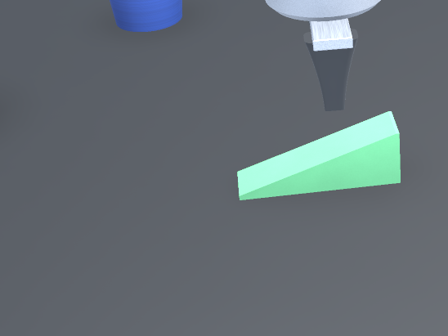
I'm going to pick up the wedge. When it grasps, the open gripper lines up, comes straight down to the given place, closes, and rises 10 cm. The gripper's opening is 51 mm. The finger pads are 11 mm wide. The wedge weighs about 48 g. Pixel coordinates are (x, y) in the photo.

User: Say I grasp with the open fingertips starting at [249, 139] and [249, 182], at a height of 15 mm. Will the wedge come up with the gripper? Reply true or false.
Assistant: false
